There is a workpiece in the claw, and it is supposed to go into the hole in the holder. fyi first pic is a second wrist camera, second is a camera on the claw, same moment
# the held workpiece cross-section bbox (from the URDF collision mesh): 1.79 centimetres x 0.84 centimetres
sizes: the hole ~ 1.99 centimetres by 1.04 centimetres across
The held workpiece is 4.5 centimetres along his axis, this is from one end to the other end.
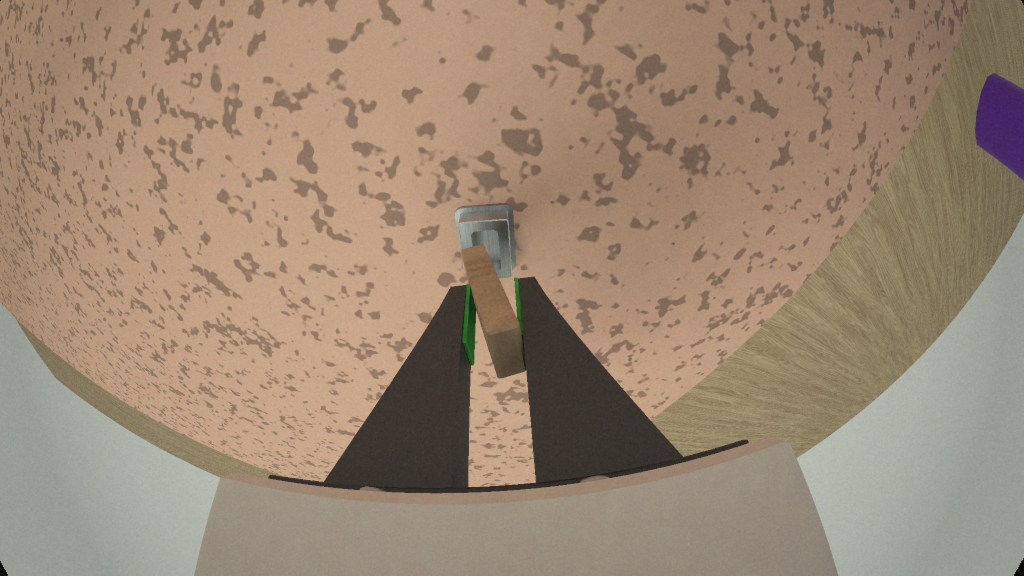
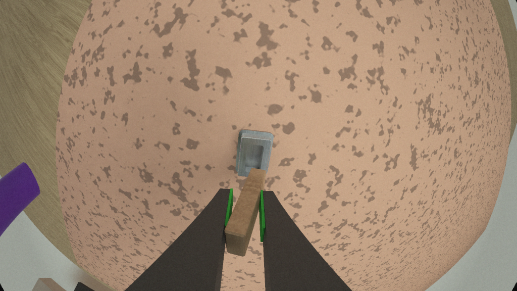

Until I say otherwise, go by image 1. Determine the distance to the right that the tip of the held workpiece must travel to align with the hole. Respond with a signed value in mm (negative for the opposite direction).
+3.5

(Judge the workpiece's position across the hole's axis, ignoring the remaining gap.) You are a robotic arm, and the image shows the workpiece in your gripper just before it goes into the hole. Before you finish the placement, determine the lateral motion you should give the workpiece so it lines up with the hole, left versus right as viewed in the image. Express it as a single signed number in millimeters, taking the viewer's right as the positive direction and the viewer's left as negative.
+3.5 mm

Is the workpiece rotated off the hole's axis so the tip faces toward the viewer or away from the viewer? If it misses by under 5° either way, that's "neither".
away

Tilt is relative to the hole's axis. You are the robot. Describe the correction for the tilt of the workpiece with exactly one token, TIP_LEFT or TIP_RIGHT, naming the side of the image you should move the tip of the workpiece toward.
TIP_RIGHT

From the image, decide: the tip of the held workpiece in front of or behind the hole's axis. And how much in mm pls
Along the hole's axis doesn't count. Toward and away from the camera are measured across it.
4.8 mm in front

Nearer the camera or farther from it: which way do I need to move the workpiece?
Farther from it.

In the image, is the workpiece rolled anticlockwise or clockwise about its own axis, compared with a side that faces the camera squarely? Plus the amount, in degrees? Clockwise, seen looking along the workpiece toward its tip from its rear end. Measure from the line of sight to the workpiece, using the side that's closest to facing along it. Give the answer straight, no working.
6° clockwise

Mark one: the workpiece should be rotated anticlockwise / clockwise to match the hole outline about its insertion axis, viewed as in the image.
clockwise

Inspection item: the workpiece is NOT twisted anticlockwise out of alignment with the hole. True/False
False

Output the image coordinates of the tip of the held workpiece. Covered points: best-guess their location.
(476, 267)

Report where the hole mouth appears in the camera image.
(486, 252)

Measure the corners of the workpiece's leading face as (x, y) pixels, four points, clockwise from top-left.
(462, 250), (481, 245), (489, 284), (471, 288)

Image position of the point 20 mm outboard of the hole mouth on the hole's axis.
(485, 284)

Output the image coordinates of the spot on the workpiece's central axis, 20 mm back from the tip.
(488, 300)

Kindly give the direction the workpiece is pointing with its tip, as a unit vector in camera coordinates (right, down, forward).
[-0.26, -0.53, 0.81]

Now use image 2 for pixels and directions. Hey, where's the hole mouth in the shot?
(253, 159)

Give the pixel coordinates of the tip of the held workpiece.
(257, 180)

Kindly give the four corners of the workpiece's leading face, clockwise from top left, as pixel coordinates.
(252, 168), (264, 170), (262, 192), (251, 190)

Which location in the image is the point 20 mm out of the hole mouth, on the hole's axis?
(254, 175)

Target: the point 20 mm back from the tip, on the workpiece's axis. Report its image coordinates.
(249, 205)

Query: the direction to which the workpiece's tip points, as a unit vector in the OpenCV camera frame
[0.21, -0.43, 0.88]

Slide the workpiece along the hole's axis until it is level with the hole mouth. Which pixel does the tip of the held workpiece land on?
(257, 166)

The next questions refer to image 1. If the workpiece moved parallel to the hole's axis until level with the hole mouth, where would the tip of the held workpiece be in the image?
(478, 241)
